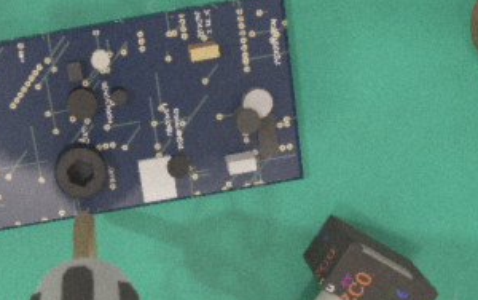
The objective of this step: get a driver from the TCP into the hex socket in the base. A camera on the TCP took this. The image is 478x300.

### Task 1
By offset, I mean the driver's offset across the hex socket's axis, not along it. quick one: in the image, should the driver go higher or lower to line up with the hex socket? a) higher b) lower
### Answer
a
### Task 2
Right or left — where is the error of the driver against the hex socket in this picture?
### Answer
Right
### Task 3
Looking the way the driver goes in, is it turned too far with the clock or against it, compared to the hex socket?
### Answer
With it
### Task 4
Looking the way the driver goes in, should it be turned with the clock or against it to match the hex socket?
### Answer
Against it
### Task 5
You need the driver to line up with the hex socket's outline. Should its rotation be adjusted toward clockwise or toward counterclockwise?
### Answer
It should be adjusted toward counterclockwise.
